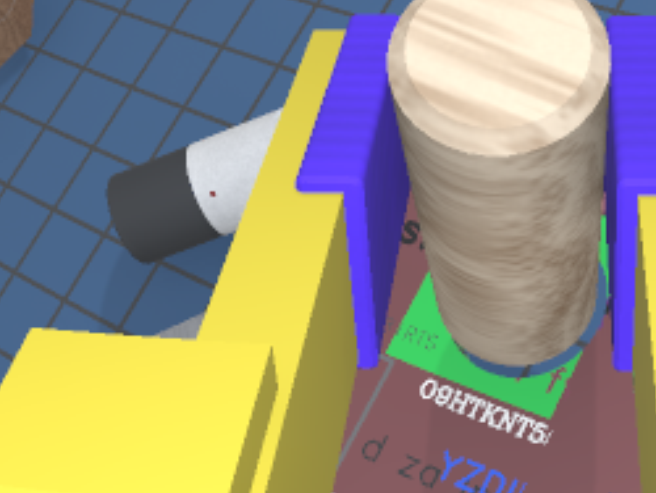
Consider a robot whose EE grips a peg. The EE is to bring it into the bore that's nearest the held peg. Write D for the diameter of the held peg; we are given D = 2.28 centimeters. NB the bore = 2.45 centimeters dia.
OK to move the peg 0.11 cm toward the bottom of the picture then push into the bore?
No. That move goes the wrong way. Tilt the peg's back end 16° to the left and 2° toward the top of the picture, pivoting on its lower end. Shift the peg 0.11 cm toward the top of the picture. Then push it straight in.
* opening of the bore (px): (525, 299)
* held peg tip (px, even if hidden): (516, 295)
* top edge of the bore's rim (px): (526, 225)
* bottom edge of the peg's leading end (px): (515, 357)
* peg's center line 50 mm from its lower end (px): (504, 132)
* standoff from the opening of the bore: 0.41 cm
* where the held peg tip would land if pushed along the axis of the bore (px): (525, 306)
